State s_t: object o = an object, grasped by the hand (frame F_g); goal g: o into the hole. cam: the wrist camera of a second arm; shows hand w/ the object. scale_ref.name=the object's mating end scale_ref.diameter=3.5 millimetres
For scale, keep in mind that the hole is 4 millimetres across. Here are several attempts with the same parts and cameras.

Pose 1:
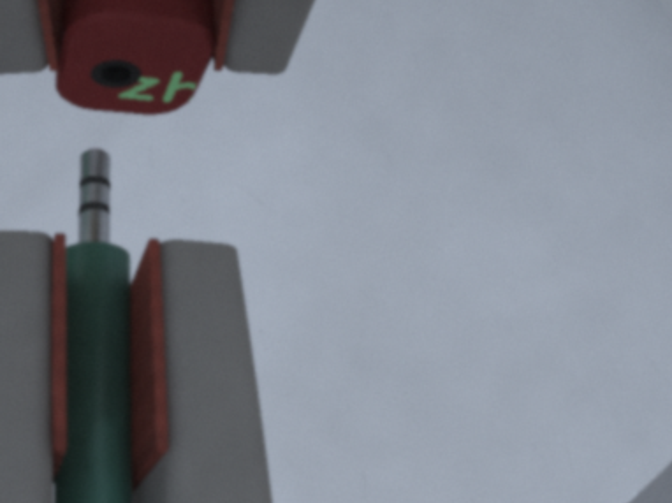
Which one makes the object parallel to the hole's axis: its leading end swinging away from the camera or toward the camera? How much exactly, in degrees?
Toward, 4 degrees
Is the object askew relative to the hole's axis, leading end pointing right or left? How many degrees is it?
0 degrees

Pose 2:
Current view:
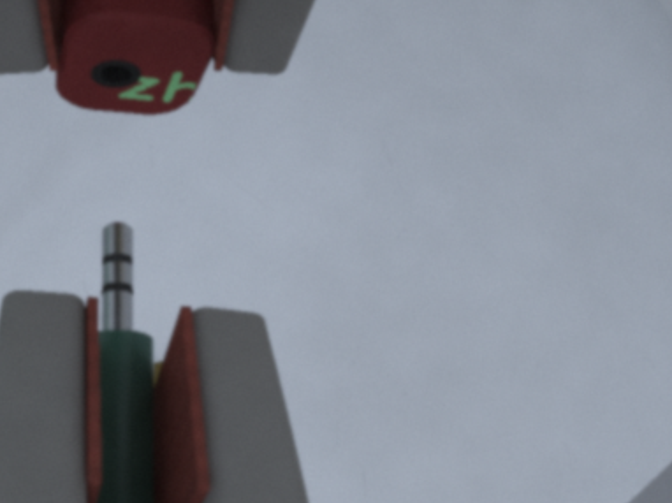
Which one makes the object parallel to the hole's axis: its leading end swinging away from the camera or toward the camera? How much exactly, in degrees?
0 degrees
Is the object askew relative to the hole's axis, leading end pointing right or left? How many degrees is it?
0 degrees

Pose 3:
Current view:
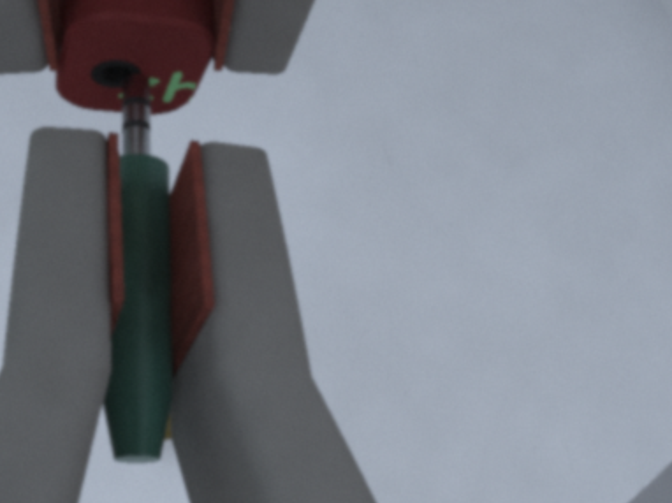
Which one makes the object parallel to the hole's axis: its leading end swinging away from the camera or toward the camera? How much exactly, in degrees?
0 degrees
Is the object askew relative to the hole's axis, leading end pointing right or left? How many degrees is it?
0 degrees

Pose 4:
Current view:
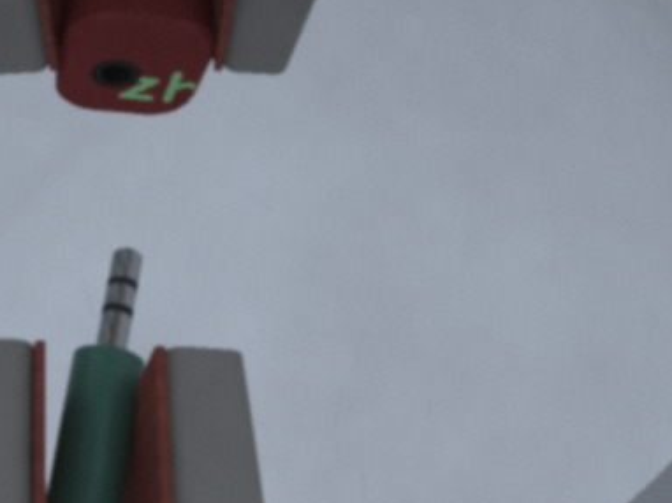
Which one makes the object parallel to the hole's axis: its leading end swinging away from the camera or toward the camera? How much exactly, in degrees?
Toward, 8 degrees
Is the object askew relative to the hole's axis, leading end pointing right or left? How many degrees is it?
Right, 9 degrees

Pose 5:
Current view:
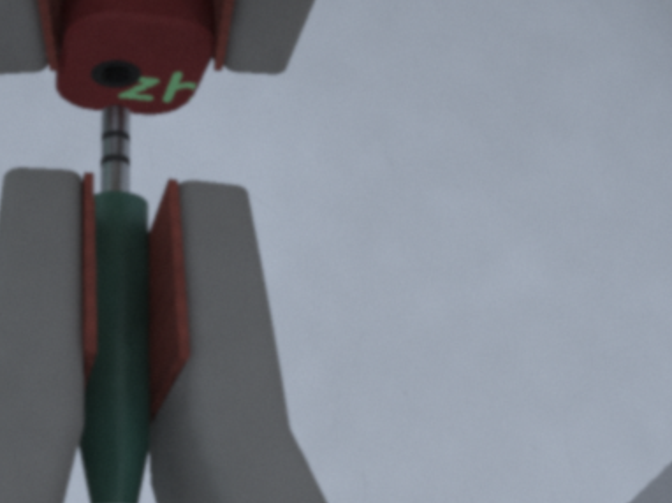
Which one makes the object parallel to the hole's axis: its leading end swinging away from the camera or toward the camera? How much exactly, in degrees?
0 degrees
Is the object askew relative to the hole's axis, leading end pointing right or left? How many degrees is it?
0 degrees

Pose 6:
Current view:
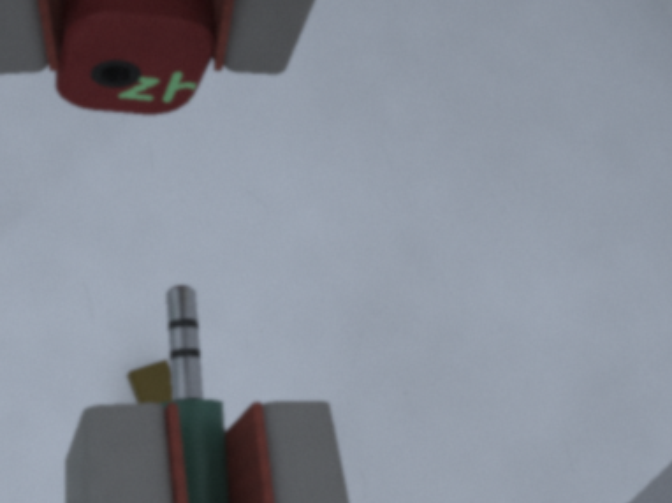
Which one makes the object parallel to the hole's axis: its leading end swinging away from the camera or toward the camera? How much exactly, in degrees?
Away, 4 degrees
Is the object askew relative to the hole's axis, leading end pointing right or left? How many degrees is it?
Left, 3 degrees

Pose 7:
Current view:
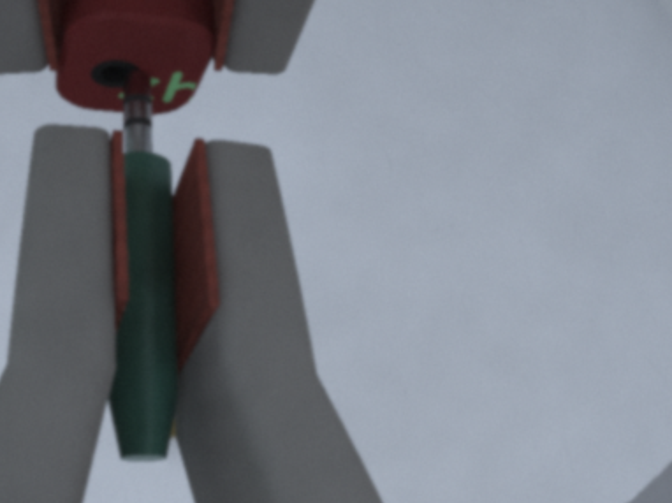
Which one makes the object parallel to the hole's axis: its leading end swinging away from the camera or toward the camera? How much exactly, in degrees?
Away, 1 degree
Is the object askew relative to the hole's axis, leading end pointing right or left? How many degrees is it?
Left, 1 degree
